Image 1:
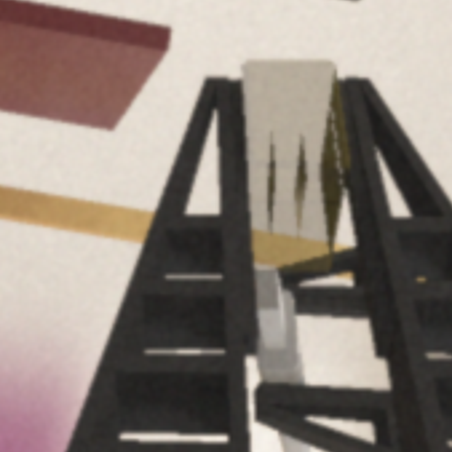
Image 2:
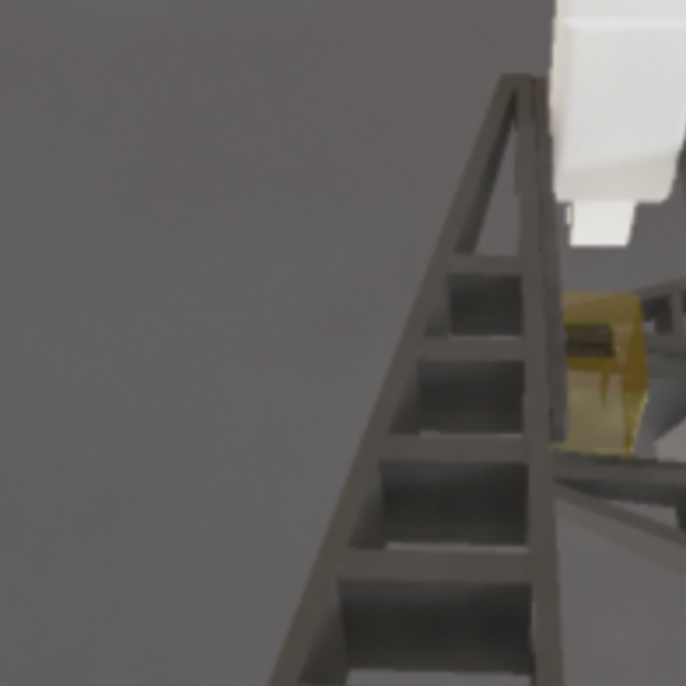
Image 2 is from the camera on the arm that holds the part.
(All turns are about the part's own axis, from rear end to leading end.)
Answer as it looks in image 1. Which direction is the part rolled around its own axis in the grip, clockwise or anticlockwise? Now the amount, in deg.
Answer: clockwise, 1°
